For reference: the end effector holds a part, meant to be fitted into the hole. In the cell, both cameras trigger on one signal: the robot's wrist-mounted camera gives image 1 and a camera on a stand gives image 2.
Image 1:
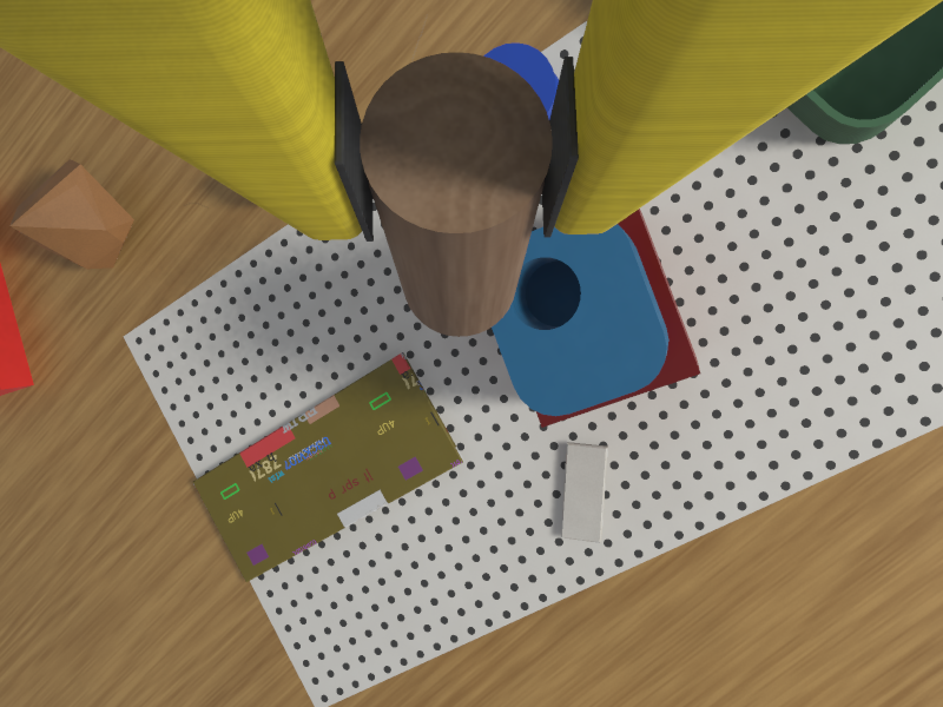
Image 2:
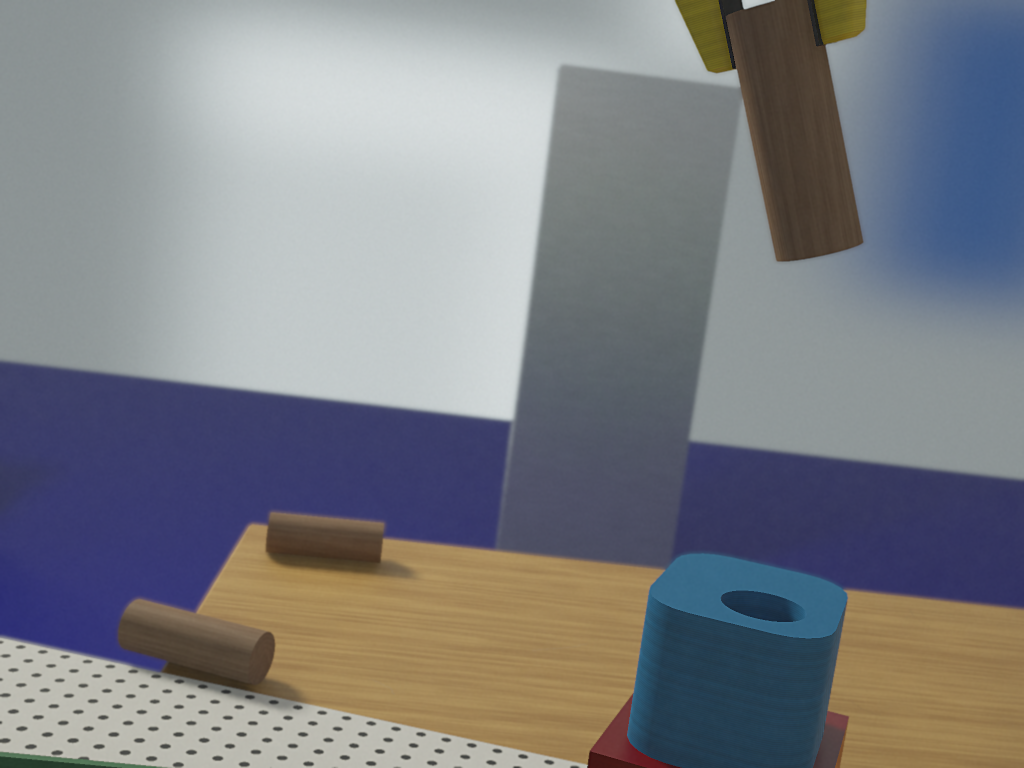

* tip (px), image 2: (819, 251)
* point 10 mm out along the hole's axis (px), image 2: (770, 565)
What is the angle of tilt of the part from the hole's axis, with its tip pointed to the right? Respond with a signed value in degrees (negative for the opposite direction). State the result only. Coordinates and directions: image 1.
-15
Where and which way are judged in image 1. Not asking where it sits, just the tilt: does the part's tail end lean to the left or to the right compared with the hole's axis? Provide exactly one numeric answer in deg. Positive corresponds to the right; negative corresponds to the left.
15
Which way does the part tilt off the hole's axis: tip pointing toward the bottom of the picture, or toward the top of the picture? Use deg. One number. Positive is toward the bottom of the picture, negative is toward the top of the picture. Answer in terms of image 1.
14
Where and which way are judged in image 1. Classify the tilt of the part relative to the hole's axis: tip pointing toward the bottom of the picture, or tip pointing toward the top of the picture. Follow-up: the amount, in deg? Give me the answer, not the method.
down, 14°
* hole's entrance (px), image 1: (544, 293)
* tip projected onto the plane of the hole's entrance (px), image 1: (544, 287)
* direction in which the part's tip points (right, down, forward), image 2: [0.24, 0.96, 0.17]
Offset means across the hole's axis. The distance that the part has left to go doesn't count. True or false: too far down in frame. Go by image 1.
False
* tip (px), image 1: (459, 280)
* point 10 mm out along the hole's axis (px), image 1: (538, 293)
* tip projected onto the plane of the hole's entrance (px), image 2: (759, 607)
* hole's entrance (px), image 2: (763, 605)
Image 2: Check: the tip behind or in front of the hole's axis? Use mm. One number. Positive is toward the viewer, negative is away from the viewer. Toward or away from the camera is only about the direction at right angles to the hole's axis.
1.7
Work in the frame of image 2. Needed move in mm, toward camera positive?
-1.7 mm
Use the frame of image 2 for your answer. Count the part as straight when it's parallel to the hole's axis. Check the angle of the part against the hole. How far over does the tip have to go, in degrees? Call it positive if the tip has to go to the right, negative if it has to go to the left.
-20°
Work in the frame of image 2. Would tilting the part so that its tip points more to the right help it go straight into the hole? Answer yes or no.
no
